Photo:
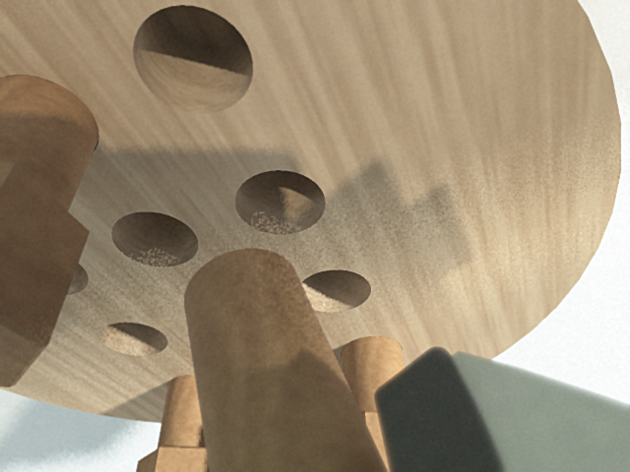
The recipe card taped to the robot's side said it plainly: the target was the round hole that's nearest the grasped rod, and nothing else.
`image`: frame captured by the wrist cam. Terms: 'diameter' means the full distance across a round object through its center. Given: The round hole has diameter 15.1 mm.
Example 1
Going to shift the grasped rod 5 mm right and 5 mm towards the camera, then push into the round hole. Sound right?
No. That move goes the wrong way. Swing the grasped rod's rear end 15° left and 15° away from the camera, pivoting on its tip. Shift the grasped rod 5 mm right and 5 mm away from the camera. Then push it straight in.
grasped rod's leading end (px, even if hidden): (240, 286)
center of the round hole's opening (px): (280, 204)
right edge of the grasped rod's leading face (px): (280, 281)
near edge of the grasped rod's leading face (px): (238, 253)
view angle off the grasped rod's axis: 40°
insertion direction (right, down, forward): [-0.02, -0.75, 0.66]
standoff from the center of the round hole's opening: 21 mm
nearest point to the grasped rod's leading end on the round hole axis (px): (277, 310)
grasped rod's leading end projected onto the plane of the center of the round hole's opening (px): (250, 179)
